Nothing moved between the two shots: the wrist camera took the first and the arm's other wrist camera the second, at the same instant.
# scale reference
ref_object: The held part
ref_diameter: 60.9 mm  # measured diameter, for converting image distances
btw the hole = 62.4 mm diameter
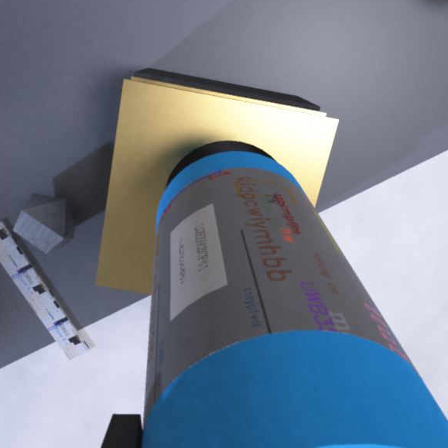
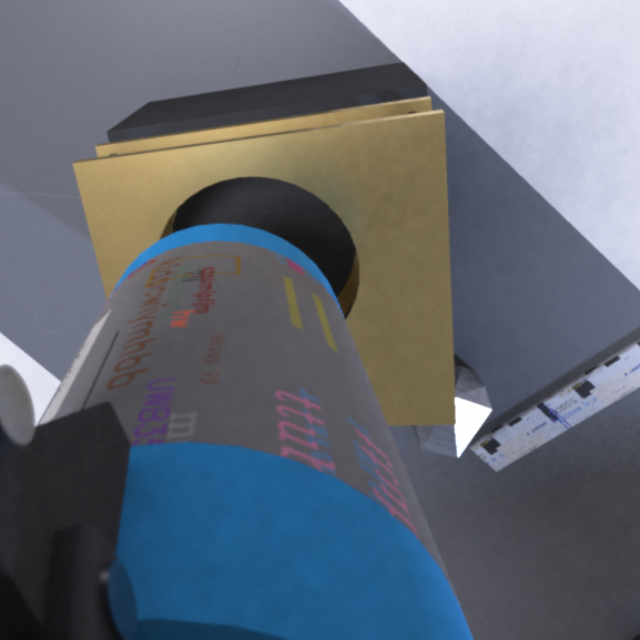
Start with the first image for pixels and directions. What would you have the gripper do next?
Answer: Tilt the held part's rear end 3° to the left and 9° nearer to the camera, pivoting on its leading end. Move the held part 1 mm to the left and 5 mm further from the camera. Then guide it straight in.
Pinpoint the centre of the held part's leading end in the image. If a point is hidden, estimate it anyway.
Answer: (231, 219)
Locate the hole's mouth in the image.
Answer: (227, 203)
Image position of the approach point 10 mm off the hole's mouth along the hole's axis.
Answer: (228, 210)
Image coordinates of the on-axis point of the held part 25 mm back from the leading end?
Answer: (240, 254)
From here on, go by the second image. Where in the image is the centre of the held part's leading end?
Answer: (222, 335)
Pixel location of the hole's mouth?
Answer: (254, 274)
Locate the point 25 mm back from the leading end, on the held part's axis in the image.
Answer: (219, 382)
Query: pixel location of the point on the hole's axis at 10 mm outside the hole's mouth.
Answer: (251, 289)
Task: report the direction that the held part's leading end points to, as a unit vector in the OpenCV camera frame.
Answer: [0.08, -0.27, 0.96]
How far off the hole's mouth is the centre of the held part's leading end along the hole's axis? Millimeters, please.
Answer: 34 mm
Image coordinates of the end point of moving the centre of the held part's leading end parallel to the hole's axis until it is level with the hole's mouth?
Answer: (238, 278)
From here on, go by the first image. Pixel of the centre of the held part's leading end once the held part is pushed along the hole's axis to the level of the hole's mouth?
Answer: (227, 193)
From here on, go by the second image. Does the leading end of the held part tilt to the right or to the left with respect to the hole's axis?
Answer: Left
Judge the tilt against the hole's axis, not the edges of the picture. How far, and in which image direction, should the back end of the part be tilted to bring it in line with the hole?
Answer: 5° to the left
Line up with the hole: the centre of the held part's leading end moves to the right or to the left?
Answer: Right
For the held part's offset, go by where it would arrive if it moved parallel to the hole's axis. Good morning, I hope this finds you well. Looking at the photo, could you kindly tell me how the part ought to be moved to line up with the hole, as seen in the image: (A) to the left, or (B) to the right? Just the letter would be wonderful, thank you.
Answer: B
